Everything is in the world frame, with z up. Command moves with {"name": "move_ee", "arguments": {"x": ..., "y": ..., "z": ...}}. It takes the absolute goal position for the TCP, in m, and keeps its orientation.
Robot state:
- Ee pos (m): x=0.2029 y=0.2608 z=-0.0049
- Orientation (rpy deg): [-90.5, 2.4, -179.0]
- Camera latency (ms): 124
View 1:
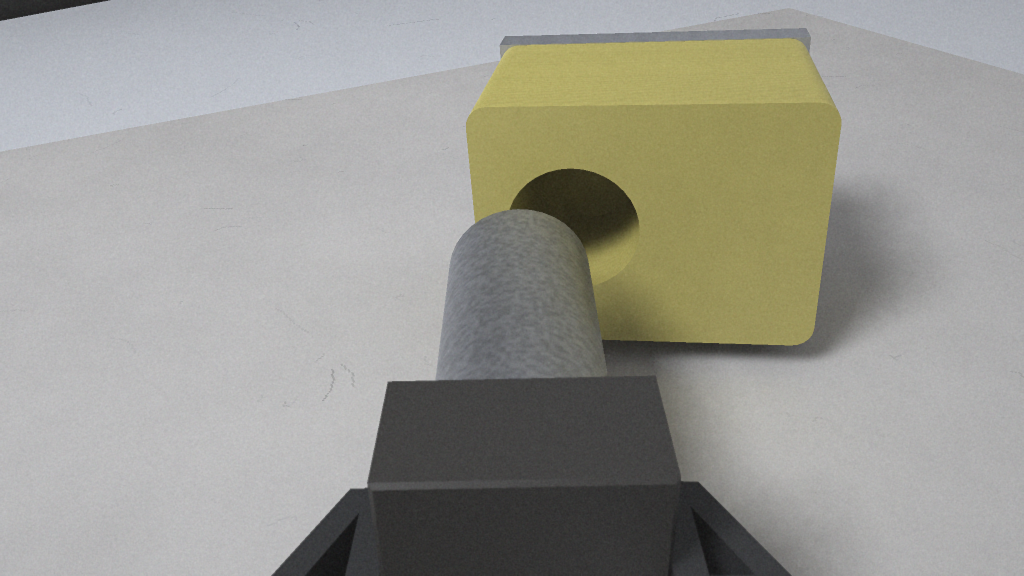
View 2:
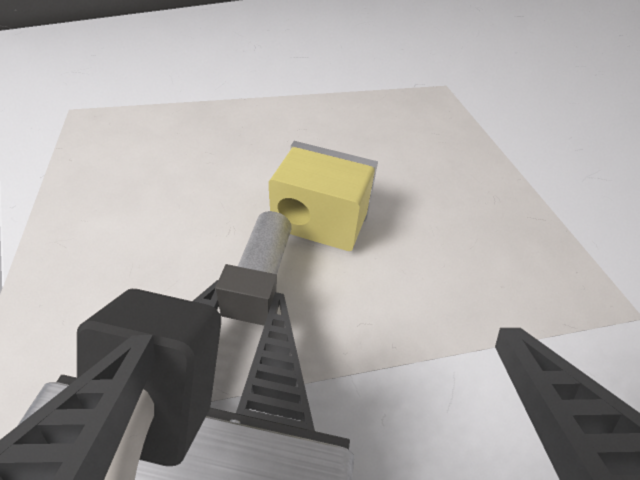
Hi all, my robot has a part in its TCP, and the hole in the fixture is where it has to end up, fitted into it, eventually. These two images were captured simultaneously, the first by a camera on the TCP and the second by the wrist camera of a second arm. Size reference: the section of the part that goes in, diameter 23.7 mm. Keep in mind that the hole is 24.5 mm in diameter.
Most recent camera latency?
124 ms
